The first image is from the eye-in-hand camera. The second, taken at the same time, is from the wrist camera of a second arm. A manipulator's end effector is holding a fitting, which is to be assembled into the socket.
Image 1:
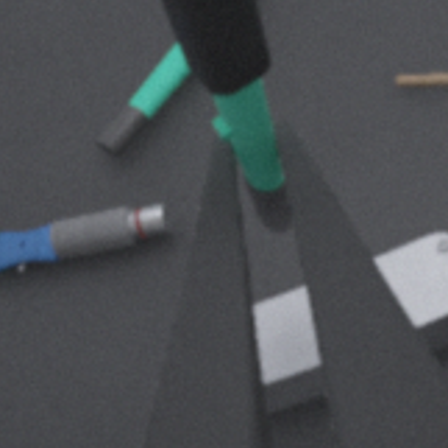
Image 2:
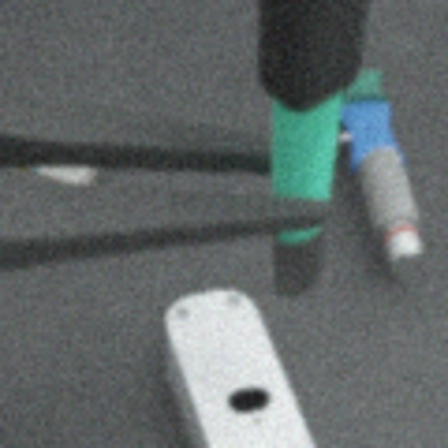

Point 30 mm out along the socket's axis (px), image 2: [256, 324]
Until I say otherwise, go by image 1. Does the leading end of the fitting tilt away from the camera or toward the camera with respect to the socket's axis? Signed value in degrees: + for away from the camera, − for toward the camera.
7
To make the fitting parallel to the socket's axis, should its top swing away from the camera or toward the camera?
Away
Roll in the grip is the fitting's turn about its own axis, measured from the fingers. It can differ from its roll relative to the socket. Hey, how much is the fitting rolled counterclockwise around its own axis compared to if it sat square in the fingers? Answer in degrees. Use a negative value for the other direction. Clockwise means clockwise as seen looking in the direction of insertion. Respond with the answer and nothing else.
24
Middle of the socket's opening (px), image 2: [249, 400]
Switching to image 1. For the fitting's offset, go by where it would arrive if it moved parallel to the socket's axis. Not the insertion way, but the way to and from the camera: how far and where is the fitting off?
9.1 mm too far from the camera
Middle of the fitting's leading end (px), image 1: [277, 214]
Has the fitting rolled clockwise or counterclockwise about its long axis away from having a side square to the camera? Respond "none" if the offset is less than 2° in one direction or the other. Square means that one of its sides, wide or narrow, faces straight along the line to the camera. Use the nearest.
Counterclockwise
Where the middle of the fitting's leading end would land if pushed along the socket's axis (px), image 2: [280, 389]
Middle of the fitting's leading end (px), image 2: [295, 280]
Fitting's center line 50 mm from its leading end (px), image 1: [238, 92]
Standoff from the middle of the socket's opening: 41.2 mm
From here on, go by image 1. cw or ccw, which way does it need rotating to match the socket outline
cw
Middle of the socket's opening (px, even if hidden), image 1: [329, 313]
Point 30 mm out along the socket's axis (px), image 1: [301, 263]
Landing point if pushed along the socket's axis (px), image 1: [317, 289]
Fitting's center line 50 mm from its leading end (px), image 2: [306, 118]
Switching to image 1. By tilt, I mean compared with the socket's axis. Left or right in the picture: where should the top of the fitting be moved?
Left
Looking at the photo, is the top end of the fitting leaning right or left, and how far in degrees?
Right, 6°
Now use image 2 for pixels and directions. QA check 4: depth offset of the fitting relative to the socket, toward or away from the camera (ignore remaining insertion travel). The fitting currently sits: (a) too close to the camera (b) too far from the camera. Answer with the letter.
b
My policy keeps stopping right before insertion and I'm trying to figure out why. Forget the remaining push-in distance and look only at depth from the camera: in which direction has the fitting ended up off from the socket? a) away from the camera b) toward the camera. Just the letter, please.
a
